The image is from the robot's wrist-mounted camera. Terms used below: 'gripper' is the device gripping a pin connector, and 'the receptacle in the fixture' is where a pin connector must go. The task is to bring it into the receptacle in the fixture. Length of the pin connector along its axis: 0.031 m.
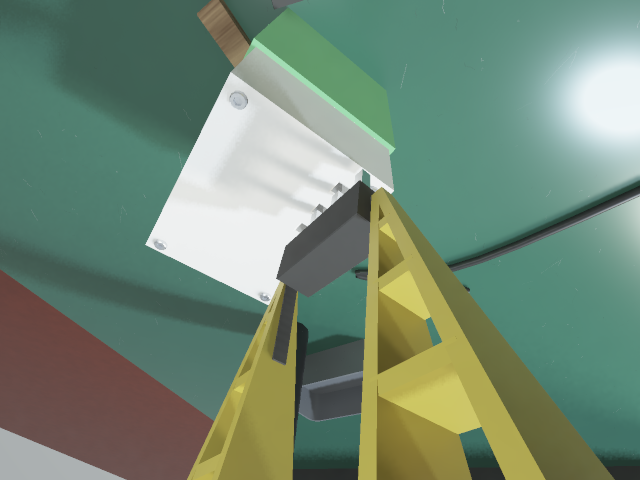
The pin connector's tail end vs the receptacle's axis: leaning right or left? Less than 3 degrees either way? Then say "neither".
neither
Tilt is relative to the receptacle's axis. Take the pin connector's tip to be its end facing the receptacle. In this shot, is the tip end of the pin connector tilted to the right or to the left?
It's tilted to the right.
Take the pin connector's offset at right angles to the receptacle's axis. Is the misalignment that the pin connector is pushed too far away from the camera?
No
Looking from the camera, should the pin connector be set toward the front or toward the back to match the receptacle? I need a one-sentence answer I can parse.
It should be set toward the back.
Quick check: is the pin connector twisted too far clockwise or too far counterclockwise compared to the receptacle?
clockwise
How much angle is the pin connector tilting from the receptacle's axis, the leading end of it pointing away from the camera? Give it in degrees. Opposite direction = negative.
-2
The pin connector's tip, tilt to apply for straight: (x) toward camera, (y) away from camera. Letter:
y
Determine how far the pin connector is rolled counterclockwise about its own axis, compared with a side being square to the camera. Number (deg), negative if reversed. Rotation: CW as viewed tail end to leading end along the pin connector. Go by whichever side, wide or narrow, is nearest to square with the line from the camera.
-34
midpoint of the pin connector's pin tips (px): (339, 196)
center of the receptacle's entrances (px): (320, 211)
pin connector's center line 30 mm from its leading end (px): (329, 258)
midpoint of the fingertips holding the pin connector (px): (331, 240)
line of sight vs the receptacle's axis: 37 degrees
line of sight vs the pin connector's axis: 37 degrees
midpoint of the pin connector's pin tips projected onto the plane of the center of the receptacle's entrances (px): (339, 192)
